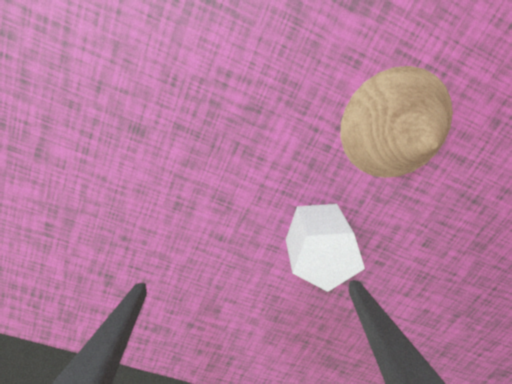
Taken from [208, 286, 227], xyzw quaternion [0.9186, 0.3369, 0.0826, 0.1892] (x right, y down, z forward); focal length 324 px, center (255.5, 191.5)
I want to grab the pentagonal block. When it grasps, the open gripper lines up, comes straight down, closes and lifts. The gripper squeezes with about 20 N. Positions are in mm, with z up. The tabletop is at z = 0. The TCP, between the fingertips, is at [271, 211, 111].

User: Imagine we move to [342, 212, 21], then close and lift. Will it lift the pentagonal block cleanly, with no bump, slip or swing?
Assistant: Yes.

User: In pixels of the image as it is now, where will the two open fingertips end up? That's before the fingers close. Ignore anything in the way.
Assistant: [260, 254] and [379, 253]

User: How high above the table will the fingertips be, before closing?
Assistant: 21 mm

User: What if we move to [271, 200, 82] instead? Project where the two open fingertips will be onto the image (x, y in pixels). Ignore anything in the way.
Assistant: [150, 264] and [318, 262]

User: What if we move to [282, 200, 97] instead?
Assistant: [159, 295] and [339, 293]

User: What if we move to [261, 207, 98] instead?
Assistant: [131, 265] and [321, 263]
